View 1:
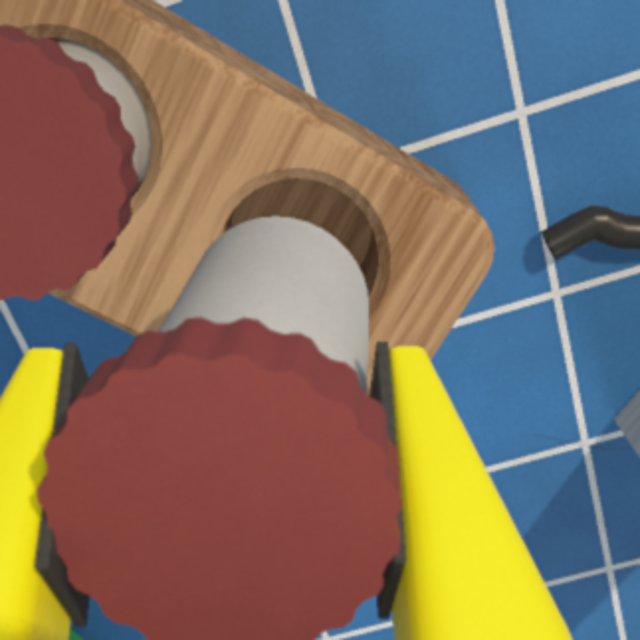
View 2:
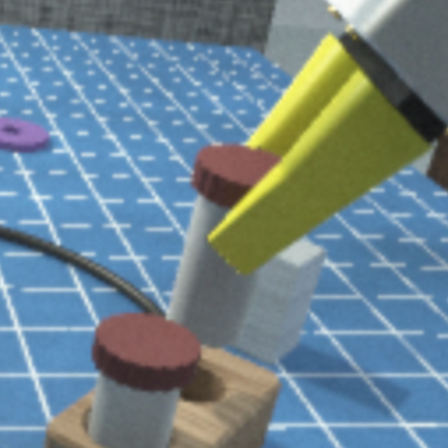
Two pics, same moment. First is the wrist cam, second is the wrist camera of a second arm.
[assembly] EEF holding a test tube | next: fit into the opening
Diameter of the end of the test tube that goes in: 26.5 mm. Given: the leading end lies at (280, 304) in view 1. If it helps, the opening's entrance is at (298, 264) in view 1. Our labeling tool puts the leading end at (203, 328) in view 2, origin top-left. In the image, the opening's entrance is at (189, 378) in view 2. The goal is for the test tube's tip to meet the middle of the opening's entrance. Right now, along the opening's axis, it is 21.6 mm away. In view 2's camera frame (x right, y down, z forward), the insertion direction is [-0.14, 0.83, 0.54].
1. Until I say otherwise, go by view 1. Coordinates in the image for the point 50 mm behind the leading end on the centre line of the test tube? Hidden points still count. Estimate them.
(233, 472)
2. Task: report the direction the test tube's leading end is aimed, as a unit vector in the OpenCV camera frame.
[0.03, -0.51, 0.86]
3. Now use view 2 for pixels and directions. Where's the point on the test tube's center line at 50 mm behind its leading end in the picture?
(242, 192)
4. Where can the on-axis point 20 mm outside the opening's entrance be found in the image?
(202, 329)
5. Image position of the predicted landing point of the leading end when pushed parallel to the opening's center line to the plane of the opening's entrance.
(190, 381)
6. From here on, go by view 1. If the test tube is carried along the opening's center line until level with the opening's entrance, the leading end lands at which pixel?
(285, 264)
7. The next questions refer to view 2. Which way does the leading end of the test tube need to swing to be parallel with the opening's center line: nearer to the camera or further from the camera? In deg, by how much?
nearer, 3°
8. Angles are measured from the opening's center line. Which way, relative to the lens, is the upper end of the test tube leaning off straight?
Toward the lens
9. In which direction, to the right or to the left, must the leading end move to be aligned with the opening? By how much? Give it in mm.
left, 0.4 mm
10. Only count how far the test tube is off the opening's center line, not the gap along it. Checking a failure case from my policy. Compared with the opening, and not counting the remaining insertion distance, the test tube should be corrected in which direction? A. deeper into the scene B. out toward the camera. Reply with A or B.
A
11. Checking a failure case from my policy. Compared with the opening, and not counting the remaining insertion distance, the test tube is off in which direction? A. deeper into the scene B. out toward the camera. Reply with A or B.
B
